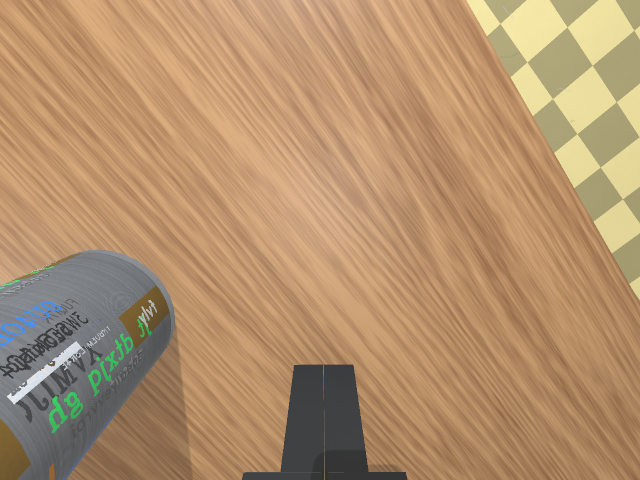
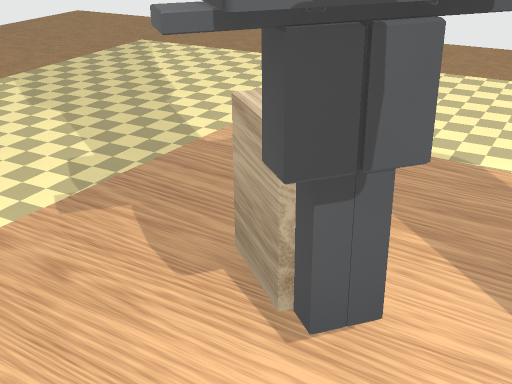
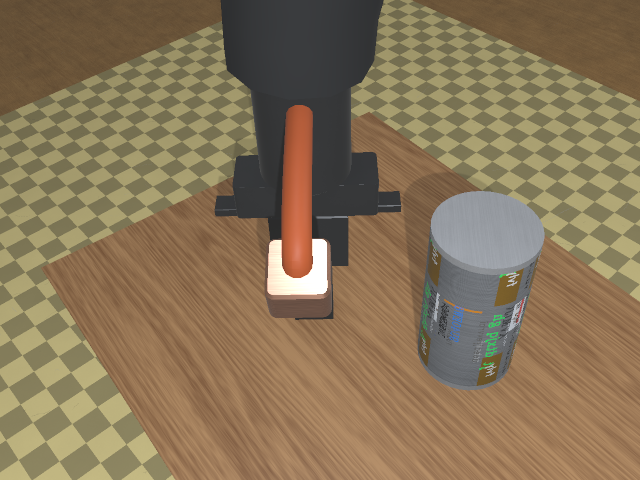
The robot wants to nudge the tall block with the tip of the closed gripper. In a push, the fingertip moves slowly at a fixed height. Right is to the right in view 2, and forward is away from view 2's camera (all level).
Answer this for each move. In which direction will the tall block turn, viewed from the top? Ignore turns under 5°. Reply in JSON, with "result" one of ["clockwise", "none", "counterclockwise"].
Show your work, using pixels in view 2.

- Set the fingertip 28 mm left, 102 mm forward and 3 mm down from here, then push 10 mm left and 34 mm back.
Center of mass: [267, 196]
Path: [257, 203] to [235, 236]
Looking along the push, its line passes 18 mm right of the center of mass.
Pushing on the right turns it counterclockwise.
Answer: {"result": "counterclockwise"}
